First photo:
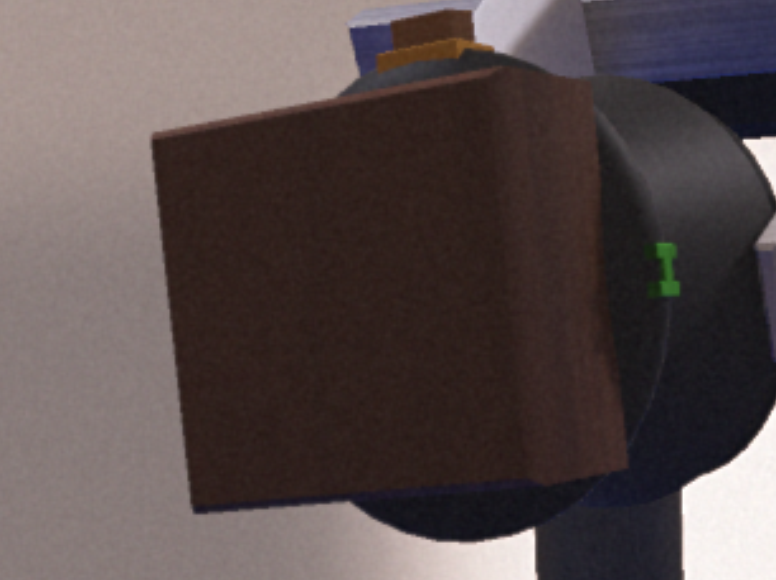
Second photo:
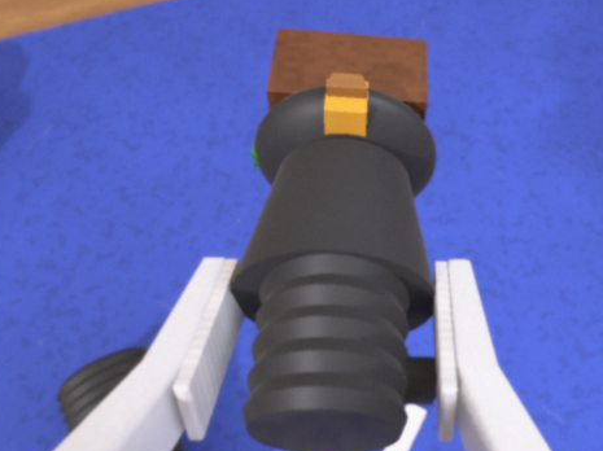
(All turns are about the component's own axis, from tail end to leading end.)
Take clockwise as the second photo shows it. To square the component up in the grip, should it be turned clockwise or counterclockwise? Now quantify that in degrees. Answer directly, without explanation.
counterclockwise, 5°
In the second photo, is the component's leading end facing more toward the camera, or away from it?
away
